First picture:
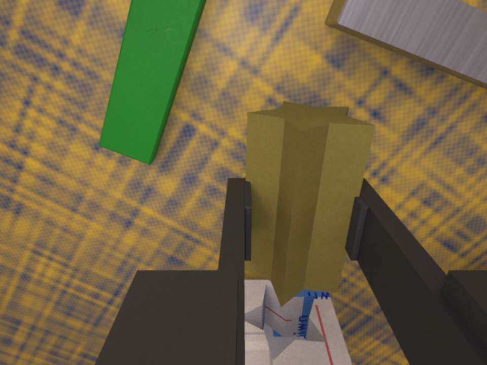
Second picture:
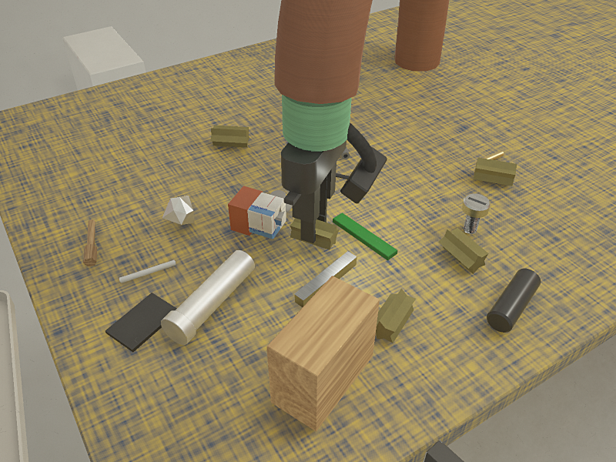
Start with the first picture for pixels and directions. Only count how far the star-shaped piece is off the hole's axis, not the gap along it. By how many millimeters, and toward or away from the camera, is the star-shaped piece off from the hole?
1.2 mm away from the camera.
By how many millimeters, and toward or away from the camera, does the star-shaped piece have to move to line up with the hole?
1.2 mm toward the camera.
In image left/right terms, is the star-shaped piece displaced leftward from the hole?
No
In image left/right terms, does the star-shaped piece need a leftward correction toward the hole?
Yes
